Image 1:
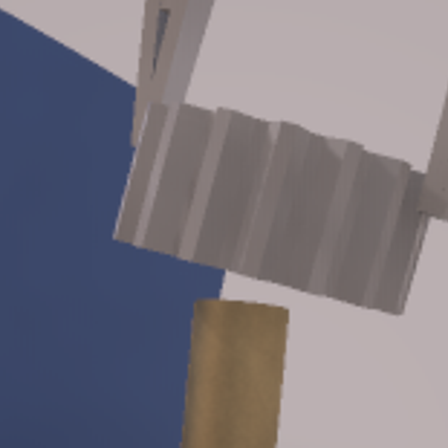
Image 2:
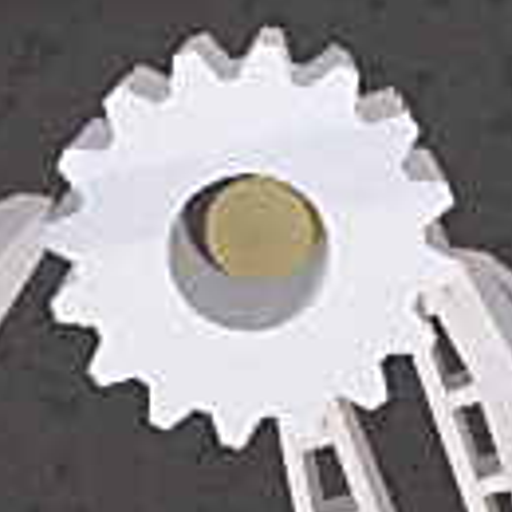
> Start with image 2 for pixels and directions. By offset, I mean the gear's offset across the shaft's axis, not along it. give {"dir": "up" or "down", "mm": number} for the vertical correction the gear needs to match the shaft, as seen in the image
{"dir": "down", "mm": 3.4}

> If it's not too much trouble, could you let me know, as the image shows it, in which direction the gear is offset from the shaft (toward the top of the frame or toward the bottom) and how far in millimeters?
Toward the top of the frame, 3.4 mm

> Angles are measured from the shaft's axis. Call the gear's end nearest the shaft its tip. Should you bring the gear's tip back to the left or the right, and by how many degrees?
The right, 12°

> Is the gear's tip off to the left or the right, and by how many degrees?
The left, 12°

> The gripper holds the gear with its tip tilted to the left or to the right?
The tip is tilted to the left.

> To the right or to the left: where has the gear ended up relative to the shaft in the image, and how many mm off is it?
To the right, 0.7 mm

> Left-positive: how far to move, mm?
0.7 mm

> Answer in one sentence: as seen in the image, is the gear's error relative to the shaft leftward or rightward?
Its error is rightward.

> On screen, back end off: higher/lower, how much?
Lower, 5°
